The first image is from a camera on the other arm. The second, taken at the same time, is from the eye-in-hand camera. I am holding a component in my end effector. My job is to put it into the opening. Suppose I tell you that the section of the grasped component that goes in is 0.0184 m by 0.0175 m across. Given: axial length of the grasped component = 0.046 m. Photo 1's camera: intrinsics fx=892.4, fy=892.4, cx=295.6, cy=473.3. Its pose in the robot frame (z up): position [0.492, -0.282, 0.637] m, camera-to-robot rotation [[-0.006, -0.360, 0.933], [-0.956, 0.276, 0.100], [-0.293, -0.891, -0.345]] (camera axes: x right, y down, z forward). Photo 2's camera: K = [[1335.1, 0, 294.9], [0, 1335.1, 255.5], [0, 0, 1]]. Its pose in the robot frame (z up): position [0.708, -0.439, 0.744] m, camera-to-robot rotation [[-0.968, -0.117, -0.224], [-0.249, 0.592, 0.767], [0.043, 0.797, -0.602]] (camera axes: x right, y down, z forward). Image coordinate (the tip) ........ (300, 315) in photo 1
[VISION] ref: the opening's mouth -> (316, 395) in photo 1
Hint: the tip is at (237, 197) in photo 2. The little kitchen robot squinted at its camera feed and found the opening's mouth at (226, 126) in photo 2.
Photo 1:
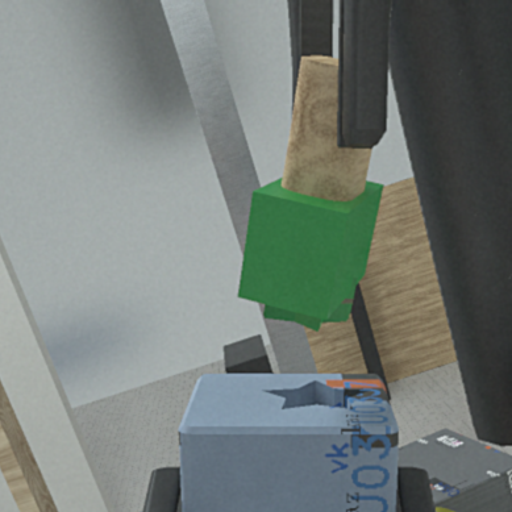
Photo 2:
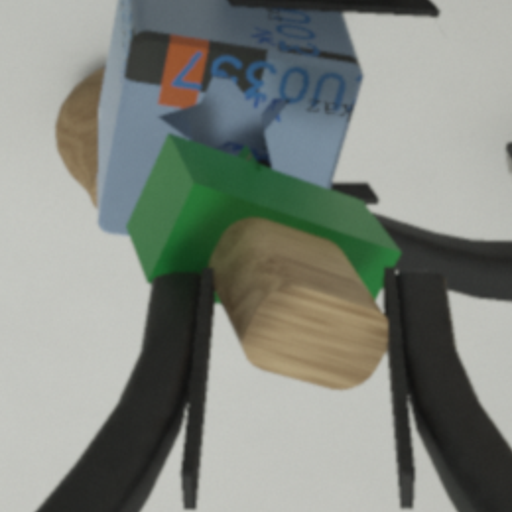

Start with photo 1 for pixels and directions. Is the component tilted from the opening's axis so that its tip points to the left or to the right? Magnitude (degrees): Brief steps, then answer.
Tip at (300, 315)
30 mm back along its center line: (329, 159)
If it were straight, that would be at (301, 154)
The difference has a component of 27.9 px to the right
At about 5.41 px/mm, that's 27.9 / 5.41 = 5.2 mm
Its back end leans asin(5.2 / 30) = 10° that way, so its tip points to the left
Answer: 10° left
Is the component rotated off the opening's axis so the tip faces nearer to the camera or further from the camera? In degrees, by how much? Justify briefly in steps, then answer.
If it were straight, the component would be seen about 79° from end-on
It's seen about 72° from end-on
Its back end leans 79 - 72 = 7° nearer to the camera, so its tip points further from the camera
Answer: 7° further
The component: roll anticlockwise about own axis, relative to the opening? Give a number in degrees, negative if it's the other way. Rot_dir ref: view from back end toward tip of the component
-15
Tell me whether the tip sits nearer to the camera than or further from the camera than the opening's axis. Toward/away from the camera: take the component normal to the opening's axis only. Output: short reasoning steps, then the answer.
Photo 1: tip at (300, 315), opening at (316, 395)
Photo 2: tip at (237, 197), opening at (226, 126)
Let g be the gap along the axis, d the offset away from photo 1's camera, and s the offset to the right in photo 1
s ≈ -3.3 mm
In photo 1 it looks 15.9 mm out along the axis: 0.96 g + 0.28 d = 15.9
In photo 2 it looks 0.1 mm across the axis (right is positive): -0.94 d + 0.34 s = 0.1
Solving: g = 16.9 mm, d = -1.3 mm
Answer: nearer
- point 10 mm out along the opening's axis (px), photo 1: (316, 348)
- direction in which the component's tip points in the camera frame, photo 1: [-0.17, 0.87, 0.47]
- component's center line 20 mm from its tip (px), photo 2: (268, 252)
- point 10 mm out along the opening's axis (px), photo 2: (231, 157)
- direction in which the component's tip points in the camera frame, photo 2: [-0.27, -0.45, 0.85]
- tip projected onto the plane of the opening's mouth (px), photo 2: (229, 143)
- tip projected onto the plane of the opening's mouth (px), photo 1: (300, 397)
